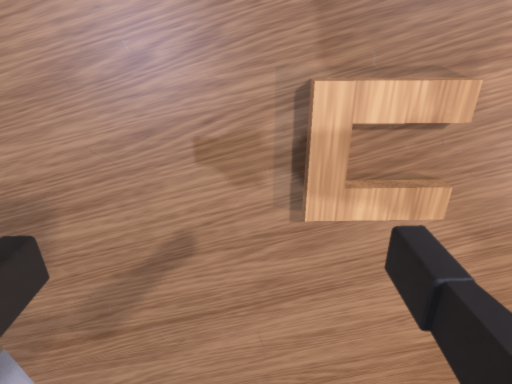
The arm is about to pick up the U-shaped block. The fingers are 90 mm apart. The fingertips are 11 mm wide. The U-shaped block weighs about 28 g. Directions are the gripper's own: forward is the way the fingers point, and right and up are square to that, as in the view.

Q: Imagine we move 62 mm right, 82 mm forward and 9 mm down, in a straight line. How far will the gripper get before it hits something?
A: All the way
